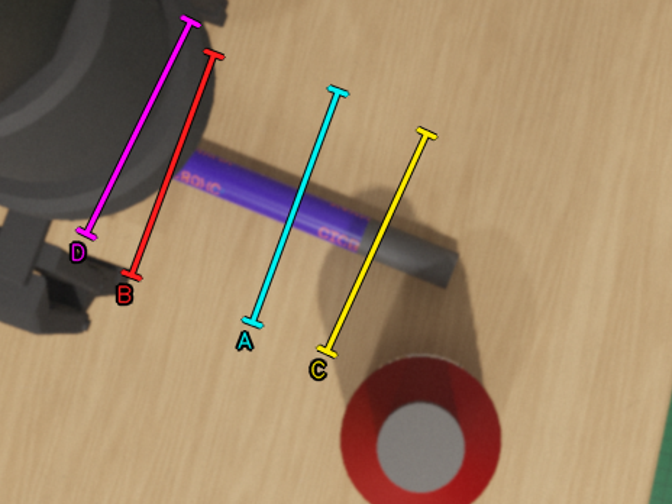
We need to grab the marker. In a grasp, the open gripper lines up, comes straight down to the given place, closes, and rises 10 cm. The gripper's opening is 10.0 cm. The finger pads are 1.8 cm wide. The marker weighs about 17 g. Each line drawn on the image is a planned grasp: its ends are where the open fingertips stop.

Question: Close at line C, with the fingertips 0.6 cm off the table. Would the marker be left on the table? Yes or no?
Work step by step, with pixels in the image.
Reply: Open fingertips: (326, 351) and (426, 133)
Way in: clear.
The fingers overlap it by 1.0 cm from their tips.
Width at the pads: 1.6 cm
Once gripped, the pads press on it head-on.
Weight: about 17 g
Center of mass: (298, 209), 3.4 cm horizontally from the middle of where it's gripped
The pads can hold that.
Answer: No
